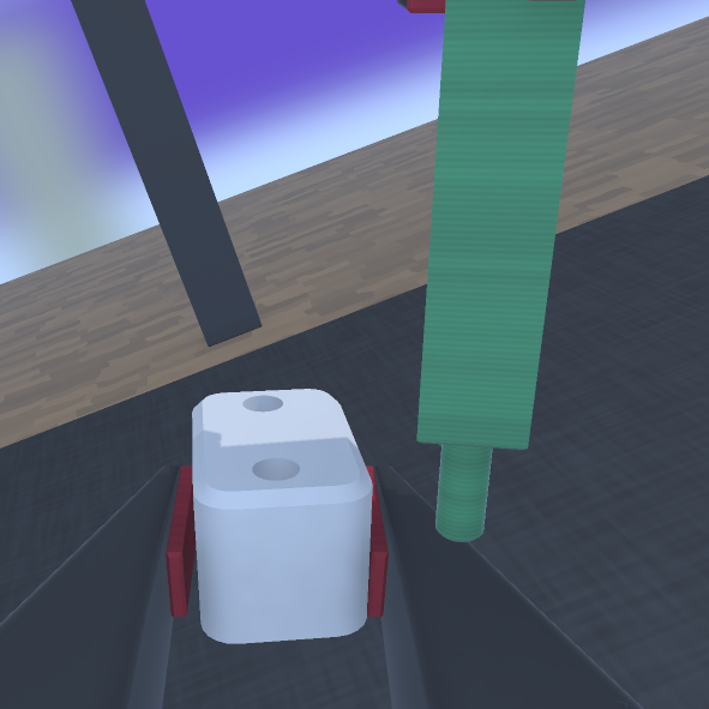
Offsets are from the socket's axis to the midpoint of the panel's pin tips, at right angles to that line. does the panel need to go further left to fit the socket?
yes

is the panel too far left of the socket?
no

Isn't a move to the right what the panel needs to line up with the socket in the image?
No

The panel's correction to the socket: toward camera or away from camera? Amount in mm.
Away from camera, 16 mm.

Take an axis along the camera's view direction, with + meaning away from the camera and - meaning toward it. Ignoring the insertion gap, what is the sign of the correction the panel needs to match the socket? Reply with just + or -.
+

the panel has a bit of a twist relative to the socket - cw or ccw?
cw

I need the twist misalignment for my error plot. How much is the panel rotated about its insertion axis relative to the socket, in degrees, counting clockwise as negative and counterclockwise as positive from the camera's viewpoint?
-15.9°

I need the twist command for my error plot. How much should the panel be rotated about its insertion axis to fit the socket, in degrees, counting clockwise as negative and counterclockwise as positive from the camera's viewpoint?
15.9°
